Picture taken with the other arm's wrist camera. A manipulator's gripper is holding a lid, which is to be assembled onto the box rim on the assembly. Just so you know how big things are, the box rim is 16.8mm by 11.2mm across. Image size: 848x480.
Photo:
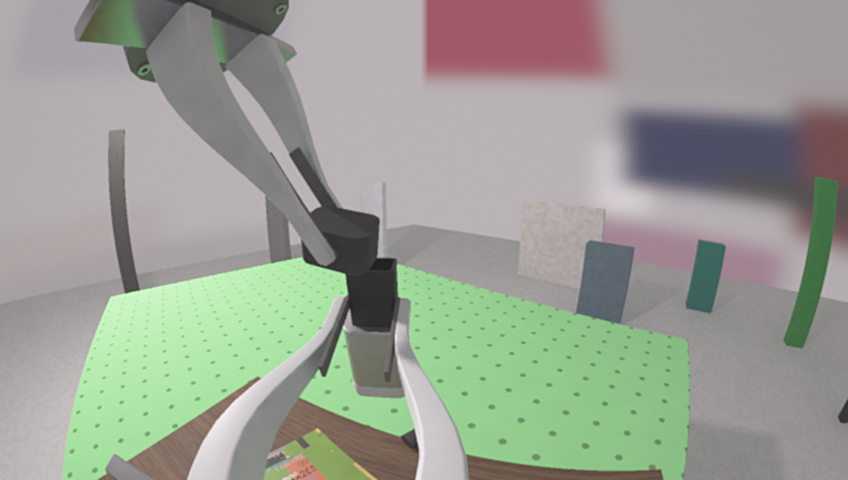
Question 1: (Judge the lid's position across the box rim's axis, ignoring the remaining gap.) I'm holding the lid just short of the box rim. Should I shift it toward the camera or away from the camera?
I should shift it away from the camera.
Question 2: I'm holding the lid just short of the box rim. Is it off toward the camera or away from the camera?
It's off toward the camera.
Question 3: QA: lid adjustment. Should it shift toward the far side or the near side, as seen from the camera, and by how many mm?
Far side, 4.7 mm
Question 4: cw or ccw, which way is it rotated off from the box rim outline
cw
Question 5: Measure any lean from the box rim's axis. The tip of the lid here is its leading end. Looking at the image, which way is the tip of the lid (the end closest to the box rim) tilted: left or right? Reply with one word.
left
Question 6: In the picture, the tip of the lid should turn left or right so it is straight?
right
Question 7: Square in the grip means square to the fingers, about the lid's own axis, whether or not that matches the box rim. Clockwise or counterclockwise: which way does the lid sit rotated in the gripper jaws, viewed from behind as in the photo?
Clockwise
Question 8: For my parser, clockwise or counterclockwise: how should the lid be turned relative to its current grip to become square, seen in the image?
counterclockwise
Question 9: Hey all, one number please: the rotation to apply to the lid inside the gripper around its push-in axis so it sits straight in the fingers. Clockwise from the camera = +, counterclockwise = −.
-8°
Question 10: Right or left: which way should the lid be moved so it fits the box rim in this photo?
right
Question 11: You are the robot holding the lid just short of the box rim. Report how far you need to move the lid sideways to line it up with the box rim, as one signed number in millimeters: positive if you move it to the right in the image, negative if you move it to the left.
+9.9 mm
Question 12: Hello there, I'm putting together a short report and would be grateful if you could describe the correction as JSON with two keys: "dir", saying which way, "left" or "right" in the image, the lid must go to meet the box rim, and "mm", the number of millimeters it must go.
{"dir": "right", "mm": 9.9}
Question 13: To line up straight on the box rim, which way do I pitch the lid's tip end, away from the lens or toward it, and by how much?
Toward the lens, 11°
